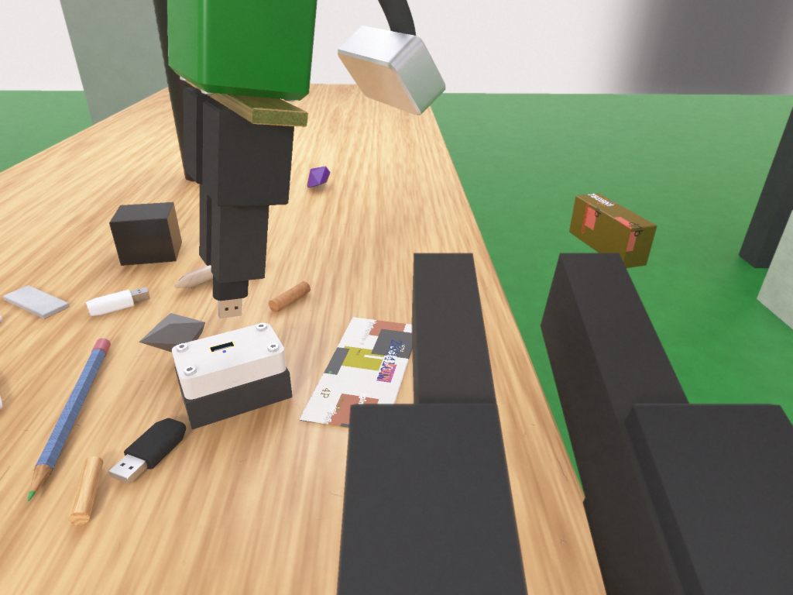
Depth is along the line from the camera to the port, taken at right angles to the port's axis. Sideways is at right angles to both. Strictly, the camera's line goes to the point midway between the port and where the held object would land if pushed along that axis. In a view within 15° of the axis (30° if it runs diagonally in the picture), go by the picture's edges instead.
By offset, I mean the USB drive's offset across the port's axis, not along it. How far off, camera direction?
2.4 mm too far from the camera.
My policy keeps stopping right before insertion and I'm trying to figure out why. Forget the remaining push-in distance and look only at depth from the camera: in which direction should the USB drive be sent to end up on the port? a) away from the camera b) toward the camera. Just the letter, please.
b
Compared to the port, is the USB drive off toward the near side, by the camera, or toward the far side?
Toward the far side, 2.4 mm.
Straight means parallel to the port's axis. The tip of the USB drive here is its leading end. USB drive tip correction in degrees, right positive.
10
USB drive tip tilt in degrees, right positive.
-10
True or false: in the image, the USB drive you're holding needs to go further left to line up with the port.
True
